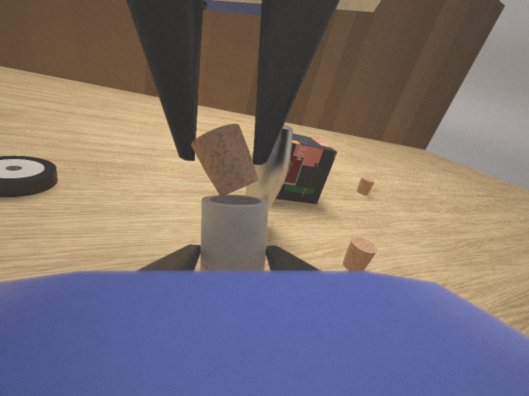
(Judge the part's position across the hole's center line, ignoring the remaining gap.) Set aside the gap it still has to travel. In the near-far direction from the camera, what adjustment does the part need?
Move it nearer the camera.
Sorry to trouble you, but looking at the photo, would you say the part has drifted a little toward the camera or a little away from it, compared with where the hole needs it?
away
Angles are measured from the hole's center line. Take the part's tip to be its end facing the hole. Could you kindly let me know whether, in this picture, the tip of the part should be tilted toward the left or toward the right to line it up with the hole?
The tip should be tilted toward the left.
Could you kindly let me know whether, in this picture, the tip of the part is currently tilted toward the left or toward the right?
The tip is tilted toward the right.
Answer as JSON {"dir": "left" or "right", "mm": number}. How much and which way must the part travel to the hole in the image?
{"dir": "left", "mm": 1}
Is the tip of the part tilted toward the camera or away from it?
toward
